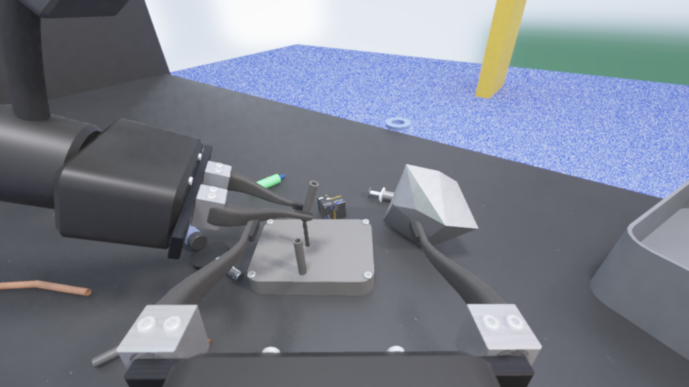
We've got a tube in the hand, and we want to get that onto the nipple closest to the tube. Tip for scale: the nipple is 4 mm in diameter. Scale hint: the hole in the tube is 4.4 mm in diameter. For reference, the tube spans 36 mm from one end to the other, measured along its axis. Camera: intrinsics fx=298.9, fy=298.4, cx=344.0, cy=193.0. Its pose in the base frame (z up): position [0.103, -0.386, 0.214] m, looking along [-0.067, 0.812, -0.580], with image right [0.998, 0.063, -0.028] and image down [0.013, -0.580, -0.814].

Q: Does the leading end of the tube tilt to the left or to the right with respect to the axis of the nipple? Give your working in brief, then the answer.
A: Leading end at (304, 219)
30 mm back along its center line: (312, 190)
If it were straight, that would be at (300, 188)
The difference has a component of 11.9 px to the right
At about 1.34 px/mm, that's 11.9 / 1.34 = 8.9 mm
Its tail end leans asin(8.9 / 30) = 17° that way, so its leading end points to the left
Answer: left

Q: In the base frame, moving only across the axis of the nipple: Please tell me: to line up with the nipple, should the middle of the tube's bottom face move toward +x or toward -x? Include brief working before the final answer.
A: Move to the right ≈ -0.2 mm, along [0.97, 0.26, 0.00]
Move away from the viewer ≈ 10.1 mm, along [-0.26, 0.97, 0.00]
x: -0.2 × 0.97 + 10.1 × -0.26 = -2.8 mm
Answer: -x

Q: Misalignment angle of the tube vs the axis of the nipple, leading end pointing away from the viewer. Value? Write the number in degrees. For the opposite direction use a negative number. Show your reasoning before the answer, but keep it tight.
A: Leading end at (304, 219)
30 mm back along its center line: (312, 190)
If it were straight, that would be at (300, 188)
The difference has a component of 1.4 px toward the viewer
At about 0.75 px/mm, that's 1.4 / 0.75 = 1.9 mm
Its tail end leans asin(1.9 / 30) = 4° that way, so its leading end points away from the viewer
Answer: 4

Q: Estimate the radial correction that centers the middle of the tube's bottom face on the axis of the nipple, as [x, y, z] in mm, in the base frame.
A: [-2.8, 9.7, 0.0]

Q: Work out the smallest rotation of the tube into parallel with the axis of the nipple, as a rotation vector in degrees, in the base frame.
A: [1, -18, 0]

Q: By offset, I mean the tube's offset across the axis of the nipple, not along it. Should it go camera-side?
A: No.

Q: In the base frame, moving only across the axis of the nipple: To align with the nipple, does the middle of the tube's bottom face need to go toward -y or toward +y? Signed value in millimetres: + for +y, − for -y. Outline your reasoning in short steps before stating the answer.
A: Move to the right ≈ -0.2 mm, along [0.97, 0.26, 0.00]
Move away from the viewer ≈ 10.1 mm, along [-0.26, 0.97, 0.00]
y: -0.2 × 0.26 + 10.1 × 0.97 = 9.7 mm
Answer: 9.7
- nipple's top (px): (304, 222)
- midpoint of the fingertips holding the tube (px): (310, 212)
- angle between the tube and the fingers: 82°
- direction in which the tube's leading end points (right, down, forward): [-0.27, 0.78, 0.56]
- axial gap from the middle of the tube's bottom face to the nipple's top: 11.4 mm
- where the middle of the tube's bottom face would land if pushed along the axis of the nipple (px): (305, 229)
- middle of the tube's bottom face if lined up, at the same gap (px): (303, 211)
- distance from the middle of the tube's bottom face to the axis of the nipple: 10.1 mm
